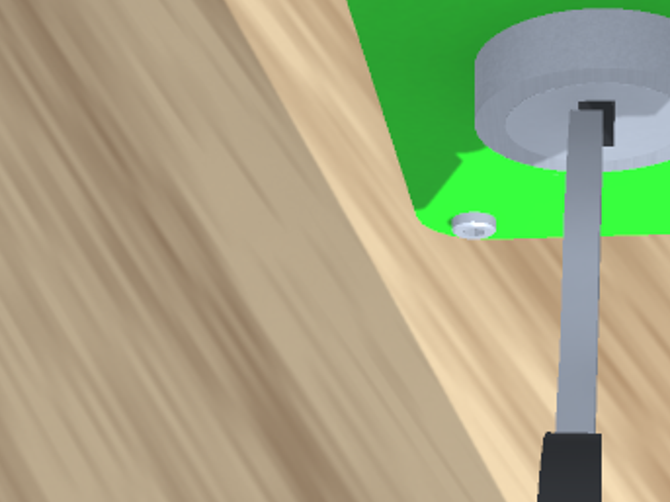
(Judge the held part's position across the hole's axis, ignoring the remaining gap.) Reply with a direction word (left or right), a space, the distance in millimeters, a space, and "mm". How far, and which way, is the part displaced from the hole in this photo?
left 0.8 mm

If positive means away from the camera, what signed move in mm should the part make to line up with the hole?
+3.7 mm

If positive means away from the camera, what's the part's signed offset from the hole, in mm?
-3.7 mm

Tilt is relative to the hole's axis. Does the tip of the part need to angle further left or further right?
Further left

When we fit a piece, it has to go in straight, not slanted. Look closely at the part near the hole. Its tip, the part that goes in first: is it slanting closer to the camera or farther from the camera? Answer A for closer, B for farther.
B

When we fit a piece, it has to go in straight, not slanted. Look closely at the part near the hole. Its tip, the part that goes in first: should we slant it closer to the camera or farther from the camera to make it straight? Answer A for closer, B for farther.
A

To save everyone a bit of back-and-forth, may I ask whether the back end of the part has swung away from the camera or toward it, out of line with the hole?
Toward
